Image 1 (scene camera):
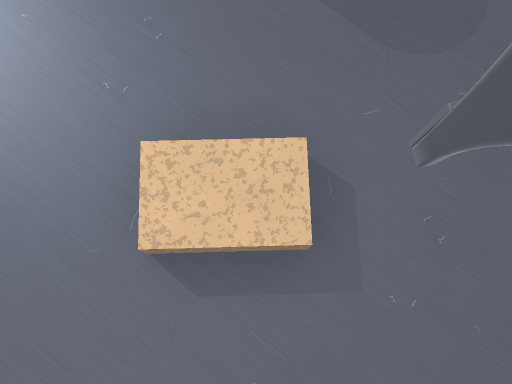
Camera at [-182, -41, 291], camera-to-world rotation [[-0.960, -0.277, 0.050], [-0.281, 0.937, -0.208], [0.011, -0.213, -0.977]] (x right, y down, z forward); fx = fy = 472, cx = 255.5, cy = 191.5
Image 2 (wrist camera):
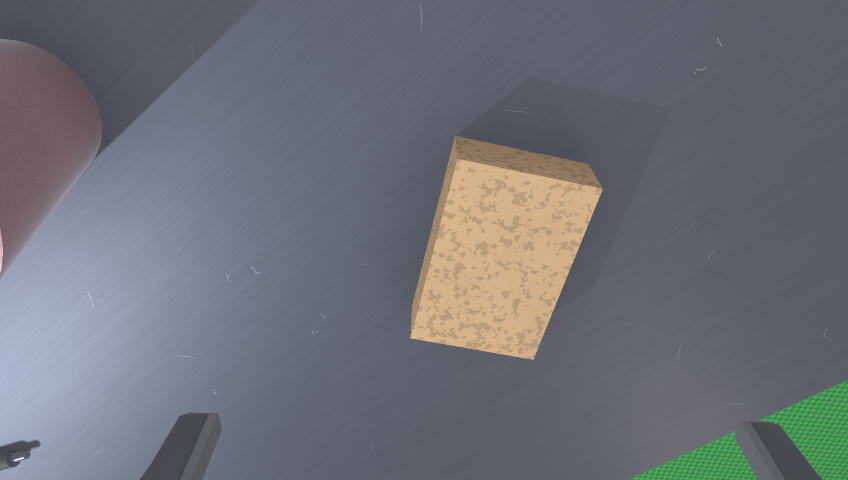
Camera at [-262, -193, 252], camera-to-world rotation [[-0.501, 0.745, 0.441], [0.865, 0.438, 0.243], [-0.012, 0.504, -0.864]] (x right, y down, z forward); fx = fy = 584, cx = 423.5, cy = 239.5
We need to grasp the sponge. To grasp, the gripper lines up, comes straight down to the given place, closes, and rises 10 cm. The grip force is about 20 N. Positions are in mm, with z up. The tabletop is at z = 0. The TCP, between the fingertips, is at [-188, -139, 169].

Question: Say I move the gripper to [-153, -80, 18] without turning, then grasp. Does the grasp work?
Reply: Yes
